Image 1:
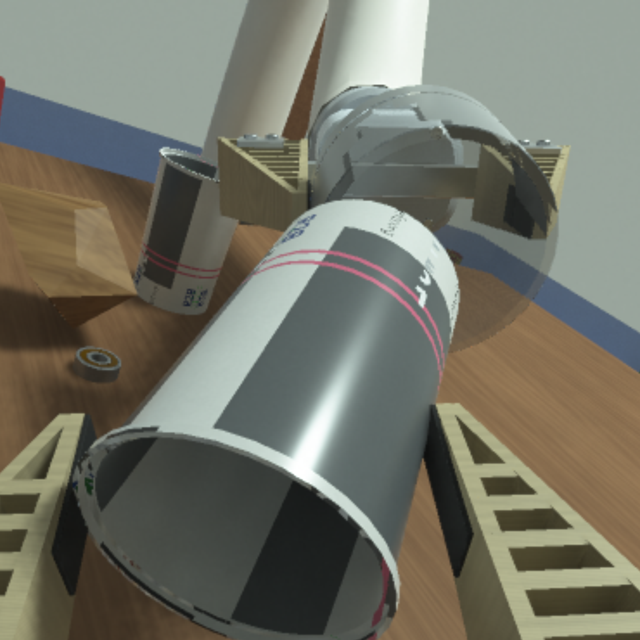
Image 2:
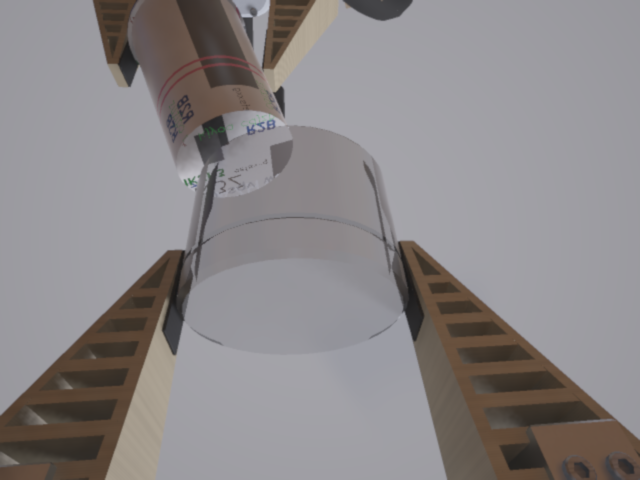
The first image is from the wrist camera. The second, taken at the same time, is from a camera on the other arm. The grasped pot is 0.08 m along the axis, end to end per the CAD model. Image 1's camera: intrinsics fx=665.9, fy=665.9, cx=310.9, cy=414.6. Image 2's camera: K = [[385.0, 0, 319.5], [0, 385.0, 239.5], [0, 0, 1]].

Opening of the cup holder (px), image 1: [434, 254]
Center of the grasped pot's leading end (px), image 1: [362, 291]
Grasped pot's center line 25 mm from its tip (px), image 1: [331, 353]
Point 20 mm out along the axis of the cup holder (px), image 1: [448, 288]
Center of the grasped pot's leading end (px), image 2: [237, 158]
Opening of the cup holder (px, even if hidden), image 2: [293, 200]
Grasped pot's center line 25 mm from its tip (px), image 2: [220, 115]
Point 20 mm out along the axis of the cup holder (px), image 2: [292, 161]
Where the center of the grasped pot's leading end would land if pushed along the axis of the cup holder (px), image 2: [233, 203]
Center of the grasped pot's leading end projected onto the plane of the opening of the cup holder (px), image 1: [355, 250]
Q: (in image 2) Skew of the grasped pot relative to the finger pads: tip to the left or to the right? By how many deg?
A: 23 degrees right
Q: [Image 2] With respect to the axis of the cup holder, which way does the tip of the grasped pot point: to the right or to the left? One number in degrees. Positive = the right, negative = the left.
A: 20
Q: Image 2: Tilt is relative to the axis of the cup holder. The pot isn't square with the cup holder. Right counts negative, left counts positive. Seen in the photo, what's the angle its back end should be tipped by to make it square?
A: -20°
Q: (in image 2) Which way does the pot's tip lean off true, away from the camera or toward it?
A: Away
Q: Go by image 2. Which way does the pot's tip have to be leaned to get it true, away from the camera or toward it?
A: Toward
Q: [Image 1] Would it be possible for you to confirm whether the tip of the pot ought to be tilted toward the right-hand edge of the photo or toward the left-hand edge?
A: It ought to be tilted toward the left-hand edge.
